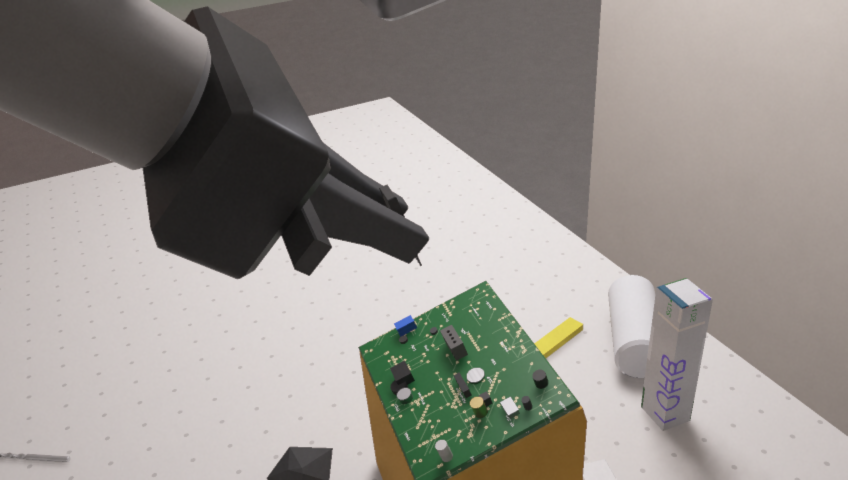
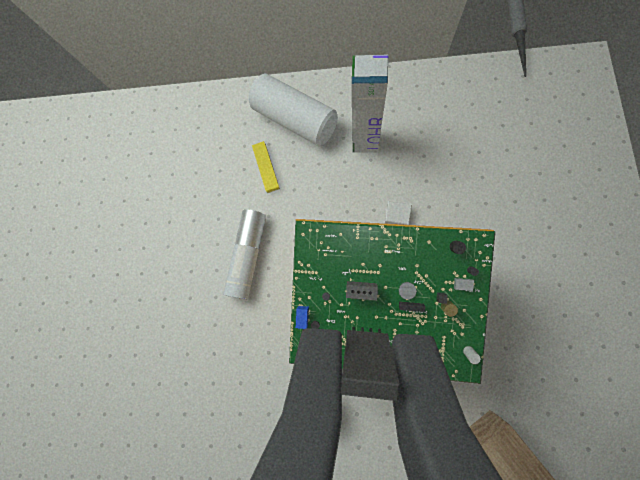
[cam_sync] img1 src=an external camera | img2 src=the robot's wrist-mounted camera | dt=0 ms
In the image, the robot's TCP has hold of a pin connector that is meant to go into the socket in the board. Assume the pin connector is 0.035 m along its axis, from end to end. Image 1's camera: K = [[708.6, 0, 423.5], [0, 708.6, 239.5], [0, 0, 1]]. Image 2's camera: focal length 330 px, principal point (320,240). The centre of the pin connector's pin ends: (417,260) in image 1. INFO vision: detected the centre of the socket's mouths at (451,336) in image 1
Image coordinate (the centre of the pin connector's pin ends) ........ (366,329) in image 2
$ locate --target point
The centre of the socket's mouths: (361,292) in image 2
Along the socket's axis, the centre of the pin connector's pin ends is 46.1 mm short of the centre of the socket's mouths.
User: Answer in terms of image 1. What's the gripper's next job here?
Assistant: Move the pin connector 1.2 mm to the far side. Then slide it straight in.
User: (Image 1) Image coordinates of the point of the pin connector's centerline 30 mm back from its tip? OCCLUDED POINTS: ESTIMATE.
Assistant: (391,201)
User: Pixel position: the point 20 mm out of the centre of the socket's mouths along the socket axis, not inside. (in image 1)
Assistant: (437,304)
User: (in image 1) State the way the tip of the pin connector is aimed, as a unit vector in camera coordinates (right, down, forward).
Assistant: [0.32, 0.75, 0.58]
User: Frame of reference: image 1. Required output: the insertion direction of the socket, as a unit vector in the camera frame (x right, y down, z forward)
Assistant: [0.32, 0.75, 0.58]
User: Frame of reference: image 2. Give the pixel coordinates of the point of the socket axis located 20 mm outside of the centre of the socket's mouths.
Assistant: (361,304)
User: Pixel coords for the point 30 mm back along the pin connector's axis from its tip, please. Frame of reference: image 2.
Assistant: (369,378)
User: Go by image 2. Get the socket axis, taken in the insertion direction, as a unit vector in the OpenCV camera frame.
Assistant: [0.12, -0.08, 0.99]
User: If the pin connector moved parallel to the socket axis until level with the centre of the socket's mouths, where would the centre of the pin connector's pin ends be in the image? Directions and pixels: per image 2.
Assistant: (364,292)
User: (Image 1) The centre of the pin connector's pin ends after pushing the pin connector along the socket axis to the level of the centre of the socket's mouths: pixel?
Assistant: (452,338)
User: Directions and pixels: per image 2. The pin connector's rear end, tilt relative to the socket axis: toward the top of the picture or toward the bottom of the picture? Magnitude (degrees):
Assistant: 0°
